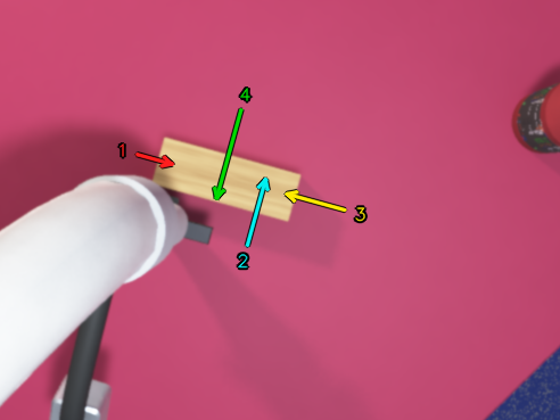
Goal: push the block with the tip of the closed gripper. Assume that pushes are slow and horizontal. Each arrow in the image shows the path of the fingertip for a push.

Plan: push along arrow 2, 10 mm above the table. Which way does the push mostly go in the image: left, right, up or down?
up

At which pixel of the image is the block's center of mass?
(227, 179)

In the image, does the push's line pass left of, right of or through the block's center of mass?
Right of it

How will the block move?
It slides, and turns counterclockwise by about 30° (seen from above).
